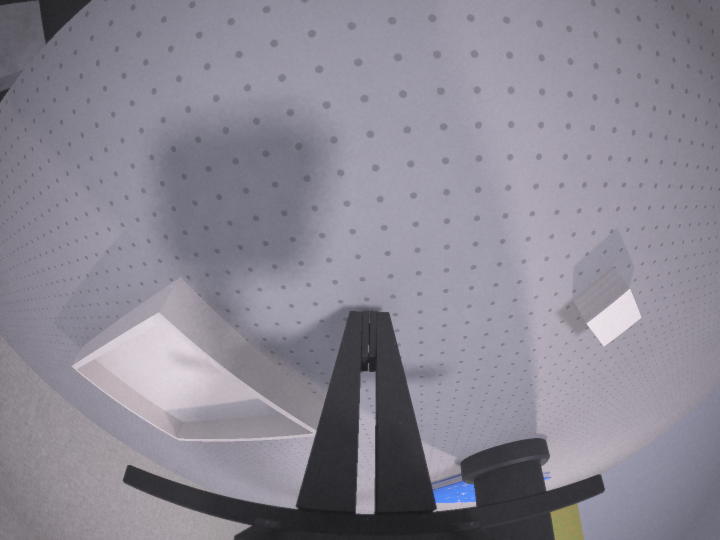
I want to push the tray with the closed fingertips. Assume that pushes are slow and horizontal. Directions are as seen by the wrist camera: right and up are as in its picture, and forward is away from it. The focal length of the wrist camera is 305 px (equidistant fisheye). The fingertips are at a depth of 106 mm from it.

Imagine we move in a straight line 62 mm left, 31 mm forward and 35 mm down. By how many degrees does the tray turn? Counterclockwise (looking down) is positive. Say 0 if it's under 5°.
0

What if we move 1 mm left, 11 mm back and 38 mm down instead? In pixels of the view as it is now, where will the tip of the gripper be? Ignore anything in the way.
[365, 429]

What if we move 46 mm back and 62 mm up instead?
[373, 74]

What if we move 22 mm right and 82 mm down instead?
[416, 496]
